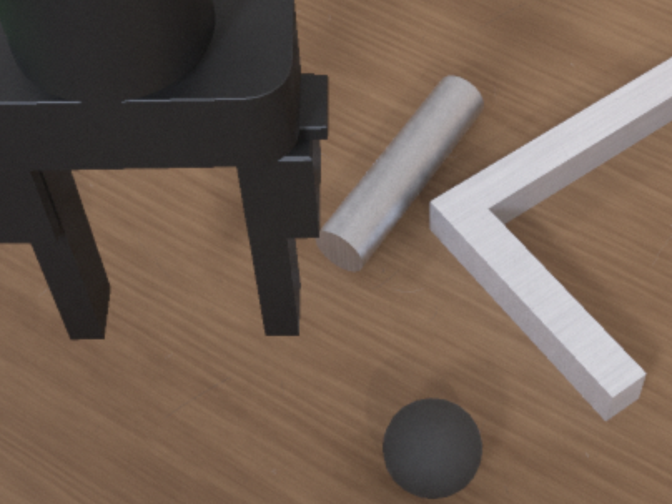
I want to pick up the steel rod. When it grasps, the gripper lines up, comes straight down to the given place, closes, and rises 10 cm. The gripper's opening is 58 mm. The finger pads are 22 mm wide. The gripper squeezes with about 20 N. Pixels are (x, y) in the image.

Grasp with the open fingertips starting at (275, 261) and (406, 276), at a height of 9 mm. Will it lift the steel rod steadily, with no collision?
No
